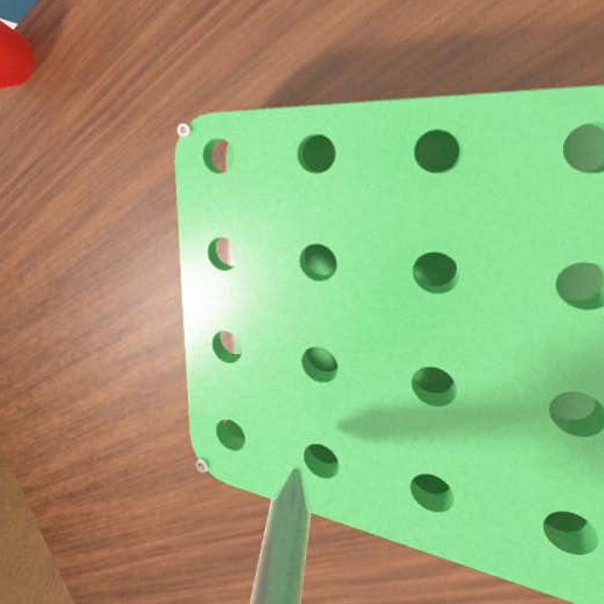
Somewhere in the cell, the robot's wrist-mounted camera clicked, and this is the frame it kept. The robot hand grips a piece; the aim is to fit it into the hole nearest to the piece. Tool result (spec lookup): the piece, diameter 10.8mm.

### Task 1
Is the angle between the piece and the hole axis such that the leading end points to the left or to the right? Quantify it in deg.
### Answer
Left, 10°
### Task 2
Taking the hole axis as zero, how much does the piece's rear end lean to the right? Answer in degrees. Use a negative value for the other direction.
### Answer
10
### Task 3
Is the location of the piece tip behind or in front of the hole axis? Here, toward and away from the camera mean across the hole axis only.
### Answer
In front
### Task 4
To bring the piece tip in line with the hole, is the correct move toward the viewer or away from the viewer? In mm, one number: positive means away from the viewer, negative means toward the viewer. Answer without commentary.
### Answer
6.4
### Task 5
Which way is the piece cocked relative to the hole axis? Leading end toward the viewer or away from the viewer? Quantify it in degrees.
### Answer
Toward, 6°
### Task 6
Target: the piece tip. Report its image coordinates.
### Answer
(297, 468)
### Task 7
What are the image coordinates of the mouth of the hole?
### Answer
(320, 461)
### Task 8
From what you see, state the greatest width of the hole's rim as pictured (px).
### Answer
40 px
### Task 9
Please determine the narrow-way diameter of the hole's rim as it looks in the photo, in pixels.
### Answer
29 px
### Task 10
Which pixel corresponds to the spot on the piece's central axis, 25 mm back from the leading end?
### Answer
(278, 585)
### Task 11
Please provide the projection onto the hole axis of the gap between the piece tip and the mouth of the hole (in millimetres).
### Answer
12.2 mm
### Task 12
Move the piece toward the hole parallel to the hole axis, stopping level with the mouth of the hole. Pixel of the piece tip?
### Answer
(308, 435)
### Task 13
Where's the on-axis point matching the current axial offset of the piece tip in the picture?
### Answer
(311, 497)
